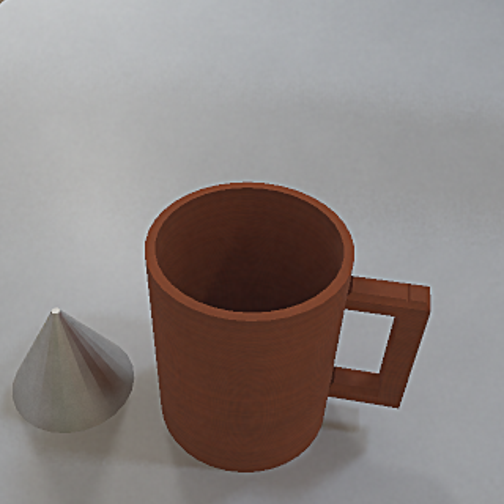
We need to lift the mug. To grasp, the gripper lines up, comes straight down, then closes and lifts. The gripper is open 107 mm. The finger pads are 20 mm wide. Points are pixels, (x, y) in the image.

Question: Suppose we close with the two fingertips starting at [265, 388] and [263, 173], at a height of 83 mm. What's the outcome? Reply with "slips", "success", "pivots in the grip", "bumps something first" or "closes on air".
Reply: success
